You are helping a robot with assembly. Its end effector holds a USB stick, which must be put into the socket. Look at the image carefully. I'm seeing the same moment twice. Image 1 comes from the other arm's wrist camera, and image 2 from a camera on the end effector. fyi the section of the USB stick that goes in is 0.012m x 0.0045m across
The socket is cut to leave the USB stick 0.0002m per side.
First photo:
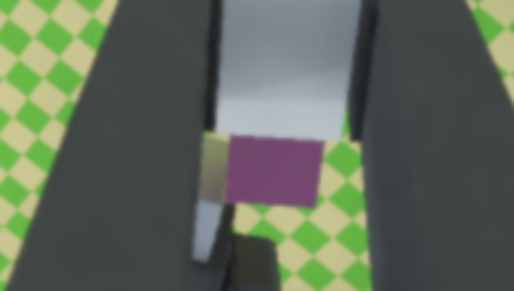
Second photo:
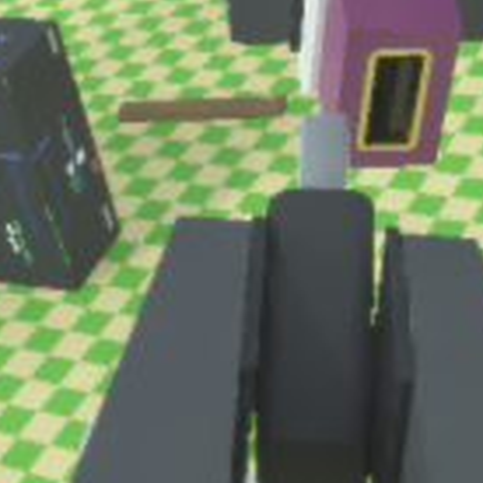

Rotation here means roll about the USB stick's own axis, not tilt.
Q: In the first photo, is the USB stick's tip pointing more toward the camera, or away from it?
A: toward
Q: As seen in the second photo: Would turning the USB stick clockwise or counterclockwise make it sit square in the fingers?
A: clockwise
